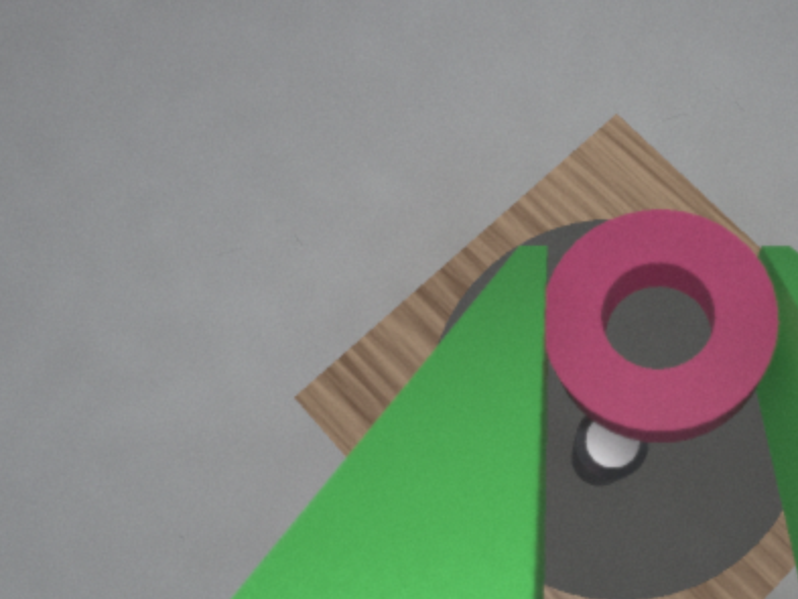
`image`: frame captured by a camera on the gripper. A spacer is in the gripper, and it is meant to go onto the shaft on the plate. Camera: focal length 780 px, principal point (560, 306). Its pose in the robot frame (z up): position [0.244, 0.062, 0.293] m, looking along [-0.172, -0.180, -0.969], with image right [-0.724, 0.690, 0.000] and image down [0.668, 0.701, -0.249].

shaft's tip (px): (612, 440)
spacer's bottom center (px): (658, 335)
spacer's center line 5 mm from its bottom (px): (657, 325)
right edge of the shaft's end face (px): (639, 440)
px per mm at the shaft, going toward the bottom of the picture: 5.6
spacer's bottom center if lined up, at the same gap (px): (623, 426)
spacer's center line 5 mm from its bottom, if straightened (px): (662, 328)
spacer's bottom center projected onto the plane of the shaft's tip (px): (641, 363)
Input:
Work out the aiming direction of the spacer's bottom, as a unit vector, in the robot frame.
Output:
[-0.02, 0.15, -0.99]
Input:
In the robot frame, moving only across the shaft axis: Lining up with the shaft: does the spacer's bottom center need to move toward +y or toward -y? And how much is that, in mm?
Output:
6.3 mm +y
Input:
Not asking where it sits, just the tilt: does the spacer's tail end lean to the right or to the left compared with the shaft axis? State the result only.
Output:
left
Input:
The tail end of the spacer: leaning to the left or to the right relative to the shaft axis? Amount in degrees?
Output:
7 degrees left
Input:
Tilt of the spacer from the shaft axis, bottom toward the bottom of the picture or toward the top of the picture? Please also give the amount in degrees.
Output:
5 degrees down
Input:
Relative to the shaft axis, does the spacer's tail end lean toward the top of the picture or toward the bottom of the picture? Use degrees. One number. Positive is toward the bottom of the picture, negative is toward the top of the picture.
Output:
-5
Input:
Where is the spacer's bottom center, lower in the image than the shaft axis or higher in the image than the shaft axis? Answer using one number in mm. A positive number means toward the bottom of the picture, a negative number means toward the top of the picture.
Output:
-14.1
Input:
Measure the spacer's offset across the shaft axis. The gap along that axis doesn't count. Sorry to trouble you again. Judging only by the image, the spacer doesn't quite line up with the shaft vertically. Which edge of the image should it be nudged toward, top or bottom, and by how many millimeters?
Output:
Bottom, 14.1 mm
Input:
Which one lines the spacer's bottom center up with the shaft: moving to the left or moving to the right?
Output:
left
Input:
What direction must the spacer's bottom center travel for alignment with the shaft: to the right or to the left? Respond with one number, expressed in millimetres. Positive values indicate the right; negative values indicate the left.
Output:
-5.7
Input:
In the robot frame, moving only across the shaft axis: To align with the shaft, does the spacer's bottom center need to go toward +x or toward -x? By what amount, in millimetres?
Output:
13.9 mm +x
